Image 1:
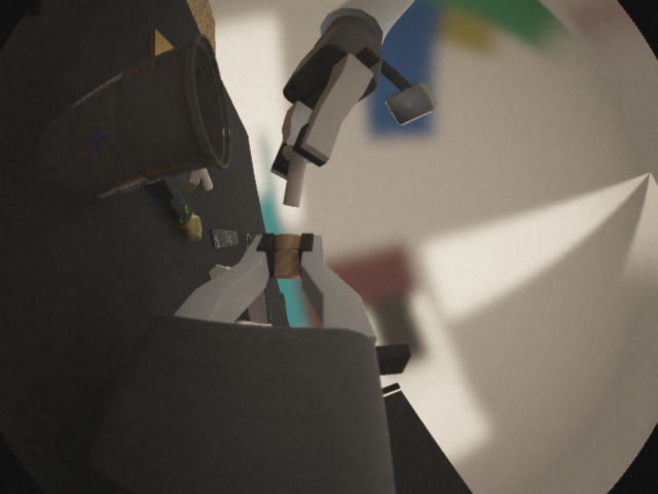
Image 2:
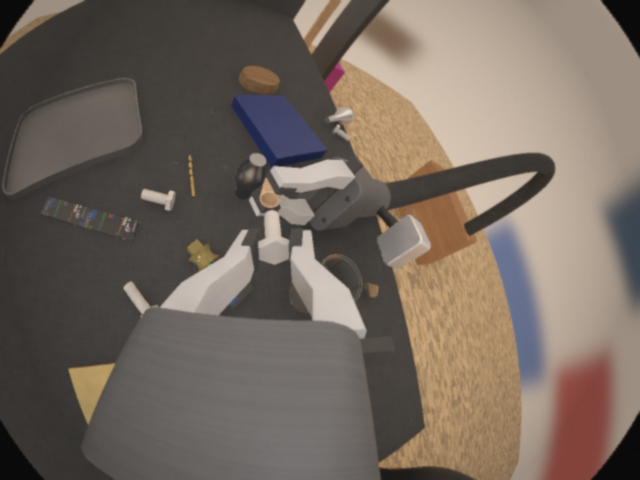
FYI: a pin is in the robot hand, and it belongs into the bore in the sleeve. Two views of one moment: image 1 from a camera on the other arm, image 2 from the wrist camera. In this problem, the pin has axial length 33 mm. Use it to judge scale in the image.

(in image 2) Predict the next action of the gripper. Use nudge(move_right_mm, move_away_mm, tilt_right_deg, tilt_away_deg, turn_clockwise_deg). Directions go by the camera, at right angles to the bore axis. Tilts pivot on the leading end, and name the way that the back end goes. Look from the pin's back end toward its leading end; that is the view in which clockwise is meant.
nudge(-3.8, 0.3, -10, 5, 0)

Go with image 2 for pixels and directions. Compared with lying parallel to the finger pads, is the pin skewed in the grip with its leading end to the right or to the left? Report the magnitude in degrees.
Left, 11°

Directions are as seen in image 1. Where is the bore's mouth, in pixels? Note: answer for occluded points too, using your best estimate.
(288, 235)

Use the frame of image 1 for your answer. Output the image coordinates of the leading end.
(291, 205)

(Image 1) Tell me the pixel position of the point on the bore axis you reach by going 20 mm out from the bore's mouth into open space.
(289, 201)

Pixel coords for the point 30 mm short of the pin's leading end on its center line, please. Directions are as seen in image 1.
(299, 155)

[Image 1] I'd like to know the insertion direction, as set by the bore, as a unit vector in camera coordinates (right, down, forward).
[0.00, 0.99, -0.14]

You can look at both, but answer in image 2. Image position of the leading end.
(271, 216)

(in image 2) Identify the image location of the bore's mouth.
(269, 200)

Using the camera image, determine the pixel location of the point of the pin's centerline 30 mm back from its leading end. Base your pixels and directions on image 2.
(274, 249)

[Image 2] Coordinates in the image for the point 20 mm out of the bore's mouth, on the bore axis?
(265, 218)

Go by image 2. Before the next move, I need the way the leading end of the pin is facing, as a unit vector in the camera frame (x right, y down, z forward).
[-0.20, -0.69, 0.70]

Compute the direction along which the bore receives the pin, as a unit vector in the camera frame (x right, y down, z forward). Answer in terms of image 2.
[-0.01, -0.72, 0.69]

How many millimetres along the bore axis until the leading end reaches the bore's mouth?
16.5 mm

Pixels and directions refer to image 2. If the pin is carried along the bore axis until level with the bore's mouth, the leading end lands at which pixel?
(274, 201)

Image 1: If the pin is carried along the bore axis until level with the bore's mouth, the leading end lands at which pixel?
(290, 234)

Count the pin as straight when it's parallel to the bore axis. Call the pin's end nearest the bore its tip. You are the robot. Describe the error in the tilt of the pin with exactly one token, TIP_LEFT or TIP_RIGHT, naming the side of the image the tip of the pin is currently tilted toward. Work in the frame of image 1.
TIP_LEFT

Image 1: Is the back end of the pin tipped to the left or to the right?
right
